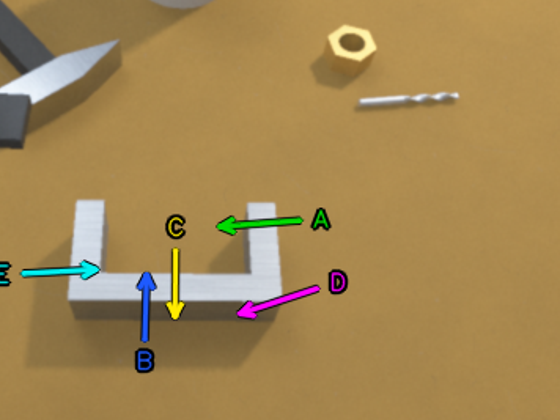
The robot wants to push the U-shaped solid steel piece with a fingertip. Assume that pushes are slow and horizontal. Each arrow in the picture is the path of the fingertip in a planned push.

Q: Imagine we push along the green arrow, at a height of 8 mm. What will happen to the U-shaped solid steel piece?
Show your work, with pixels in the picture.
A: The push goes from [299, 220] to [220, 226].
In the picture, it goes mostly left.
The center of mass is at [175, 275]. Projected to the push's height, it's at [175, 280].
The push's line passes above the center of mass.
Pushing left, above the center of mass, turns it counterclockwise.
Answer: It slides, and turns counterclockwise by about 15° (seen from above).
